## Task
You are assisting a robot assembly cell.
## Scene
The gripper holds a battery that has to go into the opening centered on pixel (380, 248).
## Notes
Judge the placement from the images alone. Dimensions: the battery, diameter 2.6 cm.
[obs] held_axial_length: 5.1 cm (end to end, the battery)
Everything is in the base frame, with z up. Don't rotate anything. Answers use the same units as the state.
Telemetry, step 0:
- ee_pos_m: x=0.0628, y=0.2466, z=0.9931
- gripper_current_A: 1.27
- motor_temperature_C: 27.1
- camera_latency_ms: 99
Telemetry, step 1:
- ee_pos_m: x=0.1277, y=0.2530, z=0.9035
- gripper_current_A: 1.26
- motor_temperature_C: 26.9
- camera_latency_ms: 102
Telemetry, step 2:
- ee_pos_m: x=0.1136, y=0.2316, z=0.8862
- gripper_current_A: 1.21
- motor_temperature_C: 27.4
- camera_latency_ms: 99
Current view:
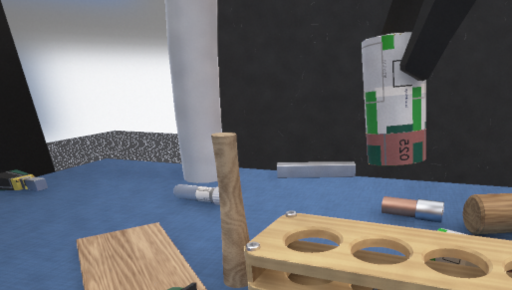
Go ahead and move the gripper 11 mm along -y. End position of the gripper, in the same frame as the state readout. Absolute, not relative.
x=0.1136, y=0.2206, z=0.8862
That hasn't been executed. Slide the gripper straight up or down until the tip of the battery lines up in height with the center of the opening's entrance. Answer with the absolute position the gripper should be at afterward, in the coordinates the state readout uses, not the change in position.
x=0.1136, y=0.2316, z=0.8500
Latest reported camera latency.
99 ms
